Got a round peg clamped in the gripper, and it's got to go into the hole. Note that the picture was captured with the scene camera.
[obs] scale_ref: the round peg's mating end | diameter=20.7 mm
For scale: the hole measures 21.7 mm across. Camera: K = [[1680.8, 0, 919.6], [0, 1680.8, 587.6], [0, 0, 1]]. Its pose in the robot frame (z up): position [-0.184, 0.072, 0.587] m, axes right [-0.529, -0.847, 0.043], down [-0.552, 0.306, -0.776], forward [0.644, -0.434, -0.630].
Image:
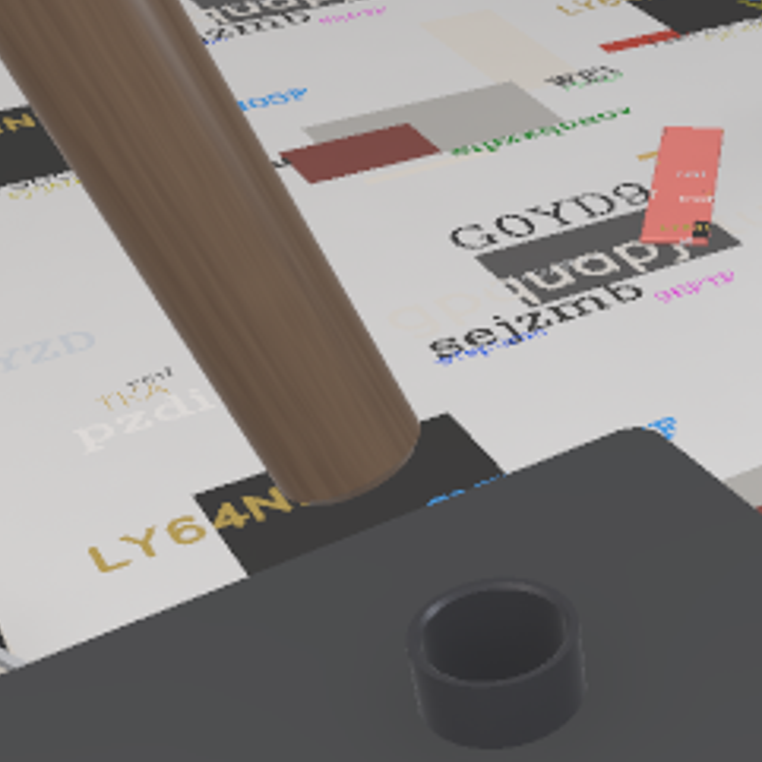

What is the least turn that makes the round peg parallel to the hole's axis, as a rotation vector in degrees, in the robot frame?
[16, -12, 0]

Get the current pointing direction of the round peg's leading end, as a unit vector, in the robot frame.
[-0.20, -0.27, -0.94]

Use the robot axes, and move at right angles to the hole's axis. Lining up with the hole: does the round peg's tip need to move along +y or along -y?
-y

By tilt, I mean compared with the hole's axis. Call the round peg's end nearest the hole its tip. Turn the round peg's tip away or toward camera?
away

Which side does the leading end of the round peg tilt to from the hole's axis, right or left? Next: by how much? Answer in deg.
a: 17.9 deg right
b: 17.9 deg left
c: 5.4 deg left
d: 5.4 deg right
a

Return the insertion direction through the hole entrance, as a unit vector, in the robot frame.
[0.00, 0.00, -1.00]

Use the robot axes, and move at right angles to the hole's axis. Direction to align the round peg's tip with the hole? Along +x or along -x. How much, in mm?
3.6 mm -x

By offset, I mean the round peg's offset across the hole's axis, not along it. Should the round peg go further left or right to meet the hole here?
right

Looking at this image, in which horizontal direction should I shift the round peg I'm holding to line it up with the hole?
To the right.

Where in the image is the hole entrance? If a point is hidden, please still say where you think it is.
[493, 630]

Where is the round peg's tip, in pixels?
[357, 467]

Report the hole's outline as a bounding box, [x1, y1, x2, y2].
[420, 585, 565, 677]

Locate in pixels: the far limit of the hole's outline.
[484, 586]

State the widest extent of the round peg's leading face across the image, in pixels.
124

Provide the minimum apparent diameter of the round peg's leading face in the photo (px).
50

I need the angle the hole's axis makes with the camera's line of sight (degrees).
50.2

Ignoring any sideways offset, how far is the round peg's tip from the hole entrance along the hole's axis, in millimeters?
32.6 mm

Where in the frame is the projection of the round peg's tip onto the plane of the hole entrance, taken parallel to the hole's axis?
[394, 646]

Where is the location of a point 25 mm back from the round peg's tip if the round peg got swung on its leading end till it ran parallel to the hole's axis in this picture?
[324, 307]
